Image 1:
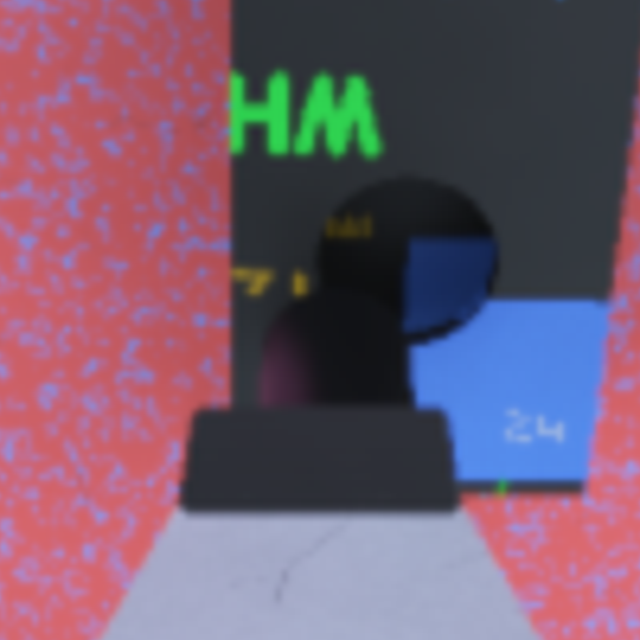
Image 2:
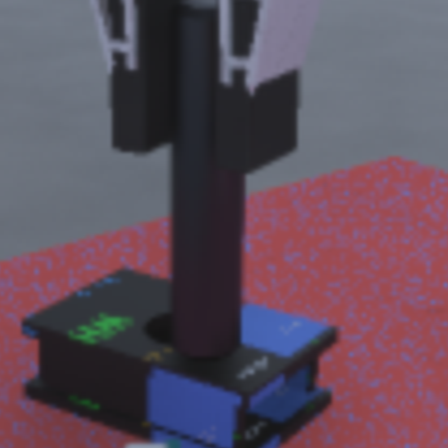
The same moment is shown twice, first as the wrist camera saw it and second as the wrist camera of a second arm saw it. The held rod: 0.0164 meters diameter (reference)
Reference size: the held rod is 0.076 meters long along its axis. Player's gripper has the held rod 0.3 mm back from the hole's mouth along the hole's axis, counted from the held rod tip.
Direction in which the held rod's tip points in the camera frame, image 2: [0.00, 0.87, 0.49]
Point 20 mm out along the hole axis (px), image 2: (187, 248)
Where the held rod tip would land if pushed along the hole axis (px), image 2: (205, 351)

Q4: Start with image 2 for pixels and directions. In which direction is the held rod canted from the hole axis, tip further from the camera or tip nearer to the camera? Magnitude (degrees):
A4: Nearer, 1 degree
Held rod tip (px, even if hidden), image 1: (335, 349)
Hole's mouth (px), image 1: (407, 264)
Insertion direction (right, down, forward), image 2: [-0.02, 0.86, 0.50]
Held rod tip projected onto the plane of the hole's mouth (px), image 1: (335, 348)
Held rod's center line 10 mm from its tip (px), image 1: (336, 389)
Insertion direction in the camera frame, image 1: [0.00, -0.50, 0.86]

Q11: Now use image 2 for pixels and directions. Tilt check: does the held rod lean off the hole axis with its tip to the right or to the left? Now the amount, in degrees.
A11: Right, 1 degree
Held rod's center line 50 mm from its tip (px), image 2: (208, 130)
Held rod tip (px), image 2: (205, 350)
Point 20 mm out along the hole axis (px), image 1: (417, 347)

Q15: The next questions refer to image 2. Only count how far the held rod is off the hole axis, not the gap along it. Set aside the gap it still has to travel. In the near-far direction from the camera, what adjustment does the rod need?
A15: Move it farther from the camera.

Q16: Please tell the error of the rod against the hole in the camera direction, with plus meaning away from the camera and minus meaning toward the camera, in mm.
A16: -12 mm
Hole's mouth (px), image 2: (185, 329)

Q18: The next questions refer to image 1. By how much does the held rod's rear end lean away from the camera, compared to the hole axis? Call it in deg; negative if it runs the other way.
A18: -2
